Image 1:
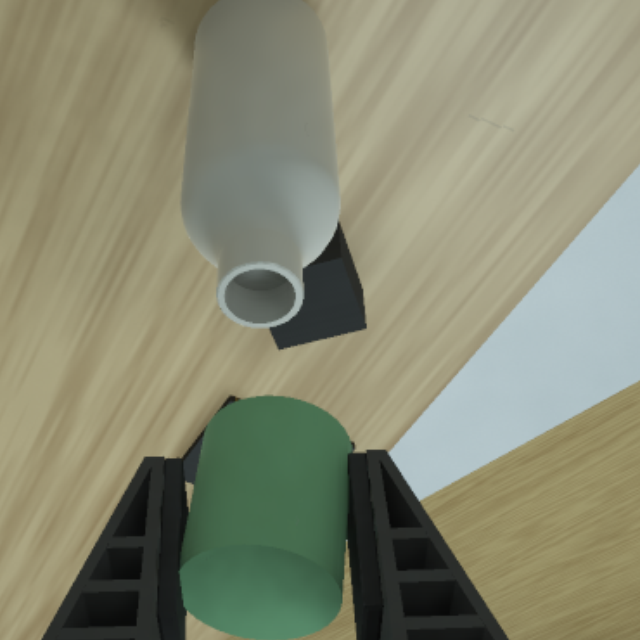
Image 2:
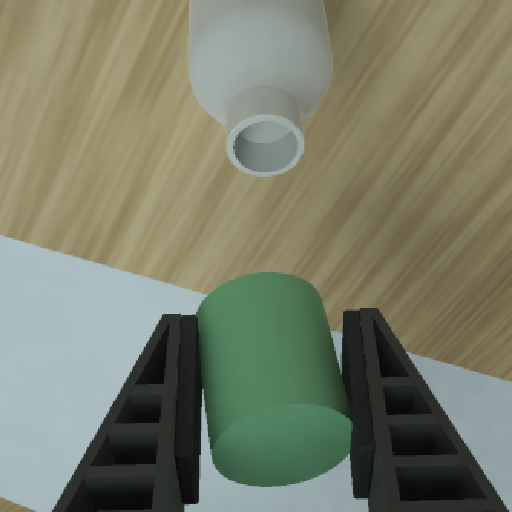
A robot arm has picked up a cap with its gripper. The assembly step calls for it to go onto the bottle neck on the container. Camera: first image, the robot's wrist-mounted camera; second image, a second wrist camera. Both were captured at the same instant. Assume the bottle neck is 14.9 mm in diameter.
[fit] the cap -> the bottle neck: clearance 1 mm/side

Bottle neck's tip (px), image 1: [260, 296]
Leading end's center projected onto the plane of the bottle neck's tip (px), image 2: [251, 165]
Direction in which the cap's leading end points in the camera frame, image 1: [0.10, -0.72, 0.69]
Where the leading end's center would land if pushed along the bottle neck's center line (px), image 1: [275, 277]
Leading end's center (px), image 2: [259, 315]
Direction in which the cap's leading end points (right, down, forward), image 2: [-0.16, -0.72, 0.68]
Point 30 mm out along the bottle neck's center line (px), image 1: [259, 426]
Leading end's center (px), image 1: [277, 446]
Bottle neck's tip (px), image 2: [265, 147]

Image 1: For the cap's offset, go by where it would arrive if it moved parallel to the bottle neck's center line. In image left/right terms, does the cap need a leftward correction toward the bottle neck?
Yes

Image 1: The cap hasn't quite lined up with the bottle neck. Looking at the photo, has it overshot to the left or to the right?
It has overshot to the right.

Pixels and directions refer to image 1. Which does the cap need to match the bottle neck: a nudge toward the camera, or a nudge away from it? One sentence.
It needs a nudge away from the camera.
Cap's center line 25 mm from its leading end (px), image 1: [258, 592]

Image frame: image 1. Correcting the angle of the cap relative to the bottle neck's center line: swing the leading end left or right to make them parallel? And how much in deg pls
Left, 6°

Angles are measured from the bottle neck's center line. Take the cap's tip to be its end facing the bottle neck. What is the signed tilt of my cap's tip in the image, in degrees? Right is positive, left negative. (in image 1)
6°
